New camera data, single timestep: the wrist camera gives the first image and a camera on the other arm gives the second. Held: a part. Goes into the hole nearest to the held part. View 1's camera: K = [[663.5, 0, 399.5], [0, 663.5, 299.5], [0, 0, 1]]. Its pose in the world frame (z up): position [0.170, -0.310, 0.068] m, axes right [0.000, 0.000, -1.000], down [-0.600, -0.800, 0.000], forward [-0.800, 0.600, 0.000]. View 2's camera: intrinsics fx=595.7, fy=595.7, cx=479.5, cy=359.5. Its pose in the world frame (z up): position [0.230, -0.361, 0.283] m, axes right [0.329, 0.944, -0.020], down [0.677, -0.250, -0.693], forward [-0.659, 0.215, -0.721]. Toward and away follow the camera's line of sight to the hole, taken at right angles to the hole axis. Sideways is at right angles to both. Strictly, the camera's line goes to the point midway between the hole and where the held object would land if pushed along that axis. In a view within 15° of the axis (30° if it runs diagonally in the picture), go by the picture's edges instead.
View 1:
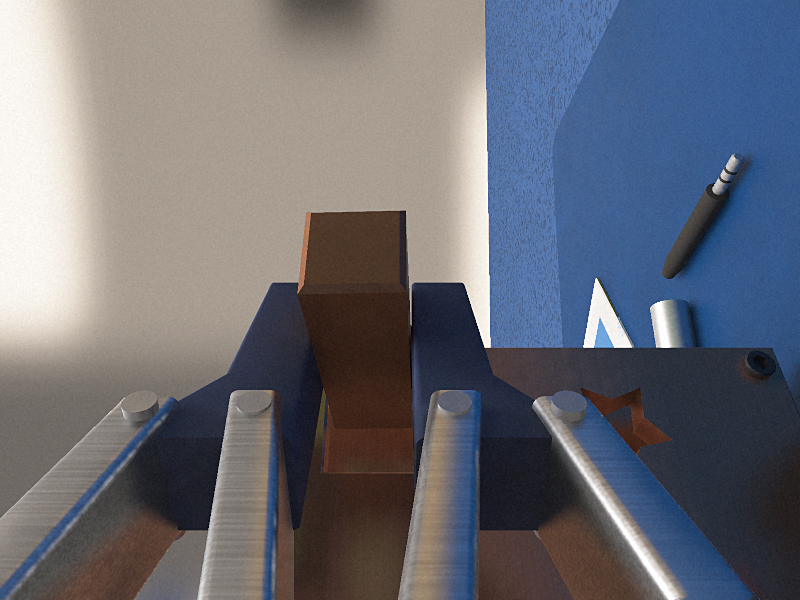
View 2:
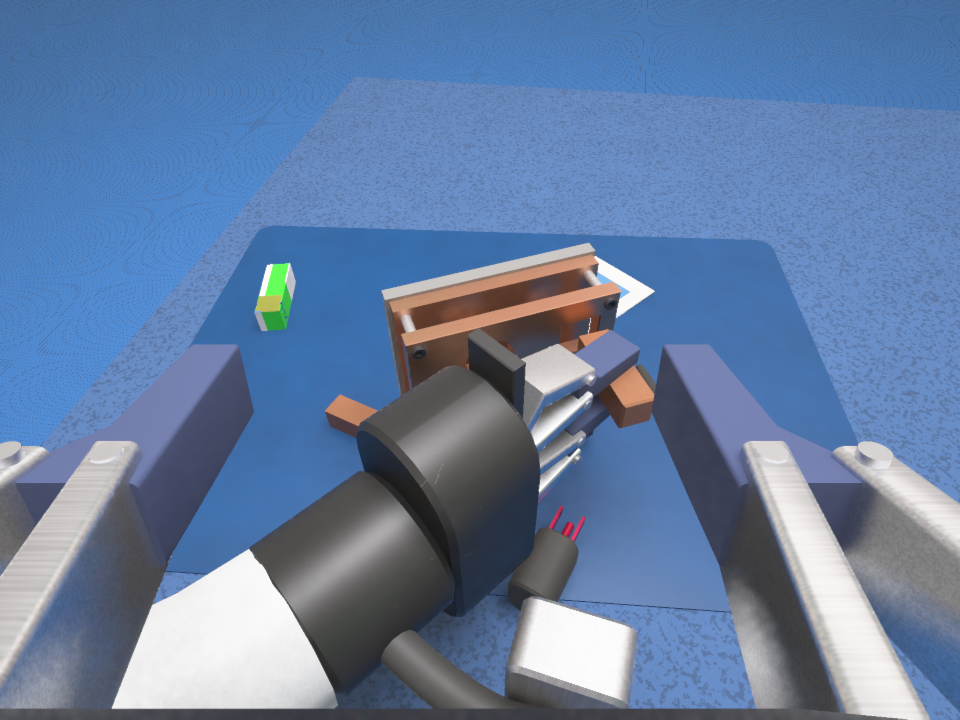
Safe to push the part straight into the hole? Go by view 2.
No. Tilt the part's back end 3° away from the camera, pivoting on its tip. Move the part 3.1 mm left and 2.0 mm toward the camera. Then slide it straight in.
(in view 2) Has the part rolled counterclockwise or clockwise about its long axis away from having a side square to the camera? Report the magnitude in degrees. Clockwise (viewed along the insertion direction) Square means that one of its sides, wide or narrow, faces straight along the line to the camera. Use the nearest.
Clockwise, 29°
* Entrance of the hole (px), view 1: [374, 425]
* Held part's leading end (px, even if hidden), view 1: [375, 395]
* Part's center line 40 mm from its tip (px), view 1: [358, 282]
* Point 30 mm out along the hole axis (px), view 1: [369, 348]
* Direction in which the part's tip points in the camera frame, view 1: [0.04, 0.57, 0.82]
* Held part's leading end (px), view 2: [591, 343]
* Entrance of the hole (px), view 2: [579, 336]
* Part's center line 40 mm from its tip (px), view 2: [628, 399]
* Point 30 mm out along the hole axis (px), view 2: [607, 377]
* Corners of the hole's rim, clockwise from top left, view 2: [562, 326], [599, 316], [595, 345], [559, 355]
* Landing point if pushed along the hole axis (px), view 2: [585, 335]
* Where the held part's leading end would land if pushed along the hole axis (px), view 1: [376, 409]
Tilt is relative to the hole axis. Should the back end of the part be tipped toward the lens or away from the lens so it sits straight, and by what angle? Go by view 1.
Away from the lens, 2°
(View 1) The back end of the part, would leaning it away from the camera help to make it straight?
Yes
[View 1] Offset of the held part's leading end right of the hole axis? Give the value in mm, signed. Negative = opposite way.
0.6
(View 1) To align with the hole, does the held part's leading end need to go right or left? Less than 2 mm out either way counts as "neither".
neither
